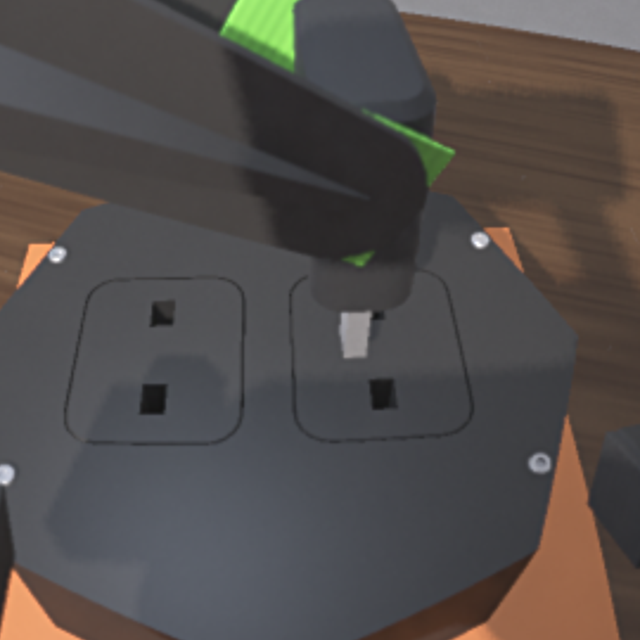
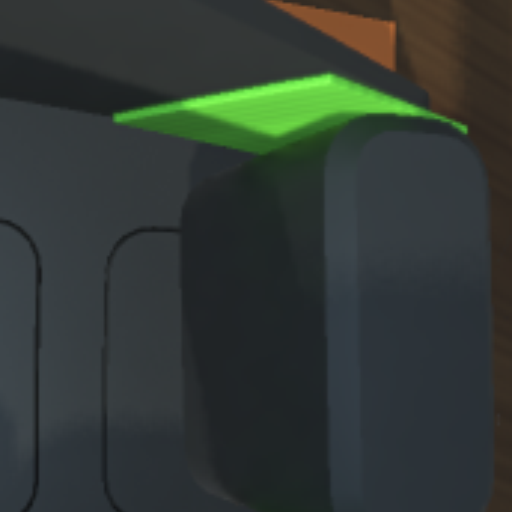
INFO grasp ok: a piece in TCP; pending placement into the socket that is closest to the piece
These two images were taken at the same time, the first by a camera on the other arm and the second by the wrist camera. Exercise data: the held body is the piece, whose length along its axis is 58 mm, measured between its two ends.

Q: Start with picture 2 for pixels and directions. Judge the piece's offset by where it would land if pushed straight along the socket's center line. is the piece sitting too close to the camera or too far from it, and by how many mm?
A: too close to the camera, 6.5 mm
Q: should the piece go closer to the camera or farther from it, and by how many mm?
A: farther from the camera, 6.5 mm
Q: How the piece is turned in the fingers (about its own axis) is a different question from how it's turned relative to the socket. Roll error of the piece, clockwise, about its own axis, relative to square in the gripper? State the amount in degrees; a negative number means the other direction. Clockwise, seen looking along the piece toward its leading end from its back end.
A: 0.0
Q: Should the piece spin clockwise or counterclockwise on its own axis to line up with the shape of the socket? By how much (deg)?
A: 2.3° clockwise
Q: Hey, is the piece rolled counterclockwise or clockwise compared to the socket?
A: Counterclockwise
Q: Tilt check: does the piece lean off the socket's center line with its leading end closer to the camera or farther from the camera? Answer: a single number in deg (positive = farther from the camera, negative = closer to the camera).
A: 0.0
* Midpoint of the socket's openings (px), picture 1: (377, 348)
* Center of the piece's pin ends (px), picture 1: (345, 301)
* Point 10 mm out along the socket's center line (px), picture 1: (381, 315)
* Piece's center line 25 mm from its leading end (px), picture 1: (351, 205)
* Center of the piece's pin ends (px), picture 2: (194, 336)
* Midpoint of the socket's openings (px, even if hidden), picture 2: (216, 376)
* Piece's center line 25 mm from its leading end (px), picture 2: (268, 335)
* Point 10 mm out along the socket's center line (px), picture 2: (242, 378)
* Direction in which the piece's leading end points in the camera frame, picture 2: [-0.51, 0.01, 0.86]
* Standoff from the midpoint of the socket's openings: 8.1 mm
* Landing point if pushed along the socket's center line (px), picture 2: (175, 336)
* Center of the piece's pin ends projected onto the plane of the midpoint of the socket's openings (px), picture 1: (343, 327)
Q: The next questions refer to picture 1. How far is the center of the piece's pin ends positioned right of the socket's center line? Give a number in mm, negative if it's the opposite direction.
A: -7.3
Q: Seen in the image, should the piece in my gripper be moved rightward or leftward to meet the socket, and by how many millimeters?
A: Rightward, 7.3 mm
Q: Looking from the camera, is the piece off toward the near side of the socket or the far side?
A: Far side
